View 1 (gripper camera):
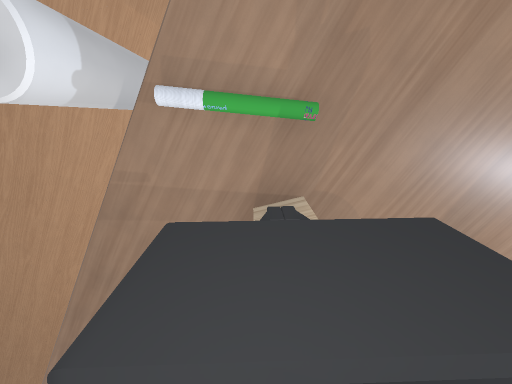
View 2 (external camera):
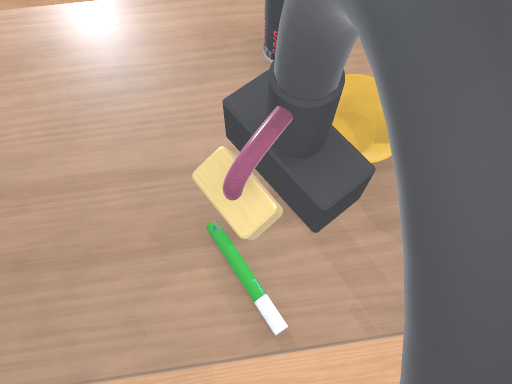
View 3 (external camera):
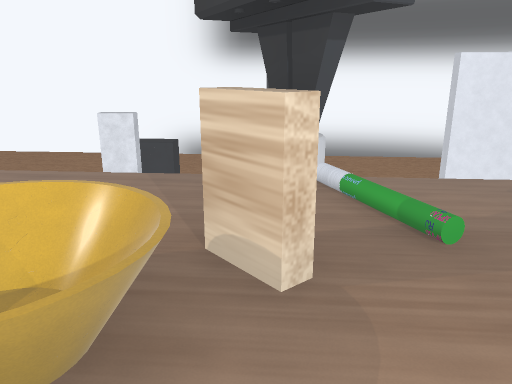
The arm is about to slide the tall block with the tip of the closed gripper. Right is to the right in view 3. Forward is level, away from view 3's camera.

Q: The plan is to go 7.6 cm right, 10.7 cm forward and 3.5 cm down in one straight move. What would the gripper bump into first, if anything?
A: Nothing
